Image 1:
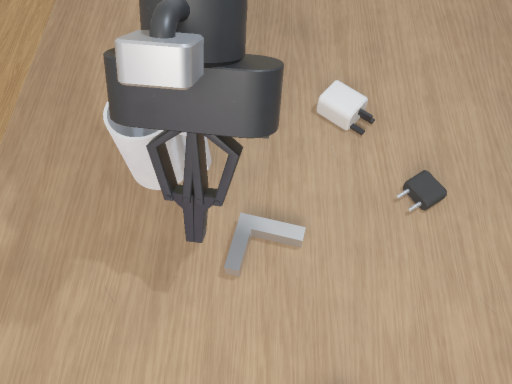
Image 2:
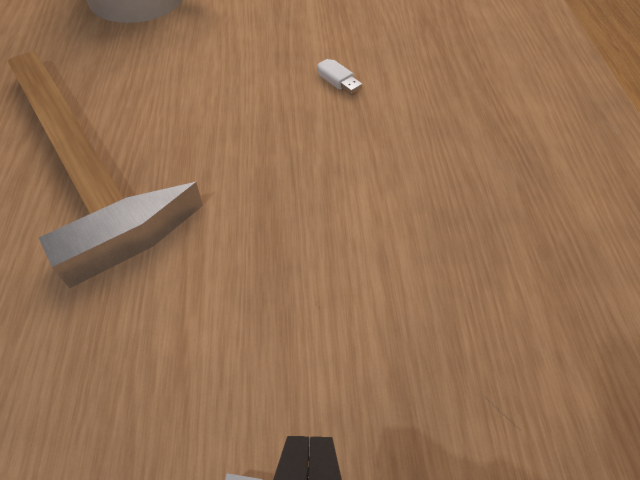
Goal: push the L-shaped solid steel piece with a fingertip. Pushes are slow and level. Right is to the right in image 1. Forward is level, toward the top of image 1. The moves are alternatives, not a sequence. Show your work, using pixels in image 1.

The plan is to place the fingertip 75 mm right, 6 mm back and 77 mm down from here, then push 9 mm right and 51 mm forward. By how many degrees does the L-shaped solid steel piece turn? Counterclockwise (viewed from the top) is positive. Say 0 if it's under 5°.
Center of mass: (258, 238)
Path: (279, 270) to (286, 225)
Looking along the push, its line passes 27 mm right of the center of mass.
Pushing on the right turns it counterclockwise.
Answer: 36

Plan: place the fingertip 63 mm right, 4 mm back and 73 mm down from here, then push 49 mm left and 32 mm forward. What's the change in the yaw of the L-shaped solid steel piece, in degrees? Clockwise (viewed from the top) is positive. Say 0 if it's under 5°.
Center of mass: (258, 238)
Path: (267, 267) to (220, 238)
Looking along the push, its line passes 22 mm left of the center of mass.
Pushing on the left turns it clockwise.
Answer: 37

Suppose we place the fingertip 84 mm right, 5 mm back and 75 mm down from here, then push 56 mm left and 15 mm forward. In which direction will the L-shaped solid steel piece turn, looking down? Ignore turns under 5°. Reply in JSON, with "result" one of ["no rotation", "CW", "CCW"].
Center of mass: (258, 238)
Path: (288, 268) to (233, 255)
Looking along the push, its line passes 25 mm left of the center of mass.
Pushing on the left turns it clockwise.
Answer: {"result": "CW"}

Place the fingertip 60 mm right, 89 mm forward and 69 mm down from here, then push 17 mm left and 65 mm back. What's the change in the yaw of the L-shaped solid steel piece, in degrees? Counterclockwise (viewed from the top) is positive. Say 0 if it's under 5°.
Center of mass: (258, 238)
Path: (264, 185) to (248, 239)
Looking along the push, its line passes 9 mm right of the center of mass.
Pushing on the right turns it counterclockwise.
Answer: 19

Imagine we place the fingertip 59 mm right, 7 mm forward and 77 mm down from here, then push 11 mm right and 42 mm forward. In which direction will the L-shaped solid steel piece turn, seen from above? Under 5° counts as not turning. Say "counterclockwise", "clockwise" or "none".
Center of mass: (258, 238)
Path: (263, 258) to (273, 221)
Looking along the push, its line passes 11 mm right of the center of mass.
Pushing on the right turns it counterclockwise.
Answer: counterclockwise
